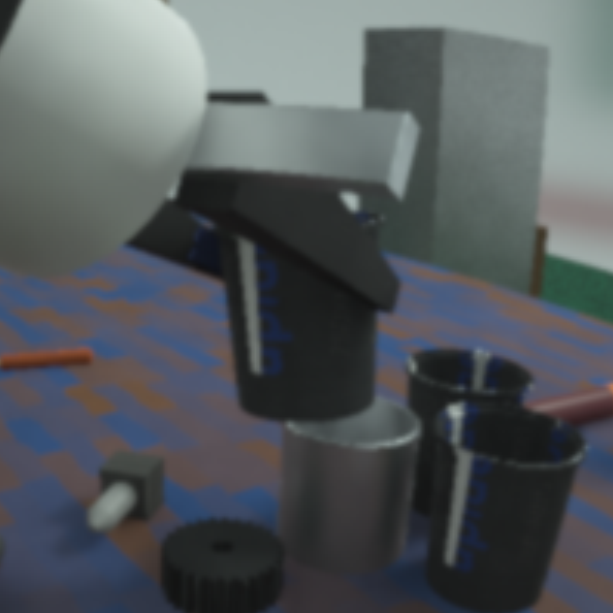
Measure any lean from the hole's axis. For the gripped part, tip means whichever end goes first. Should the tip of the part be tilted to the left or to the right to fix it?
The tip should be tilted to the left.
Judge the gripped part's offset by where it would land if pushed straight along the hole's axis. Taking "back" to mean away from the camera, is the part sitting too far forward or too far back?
too far forward
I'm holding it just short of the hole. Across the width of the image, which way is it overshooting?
To the left.
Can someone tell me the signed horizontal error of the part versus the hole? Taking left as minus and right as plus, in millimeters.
-14.5 mm
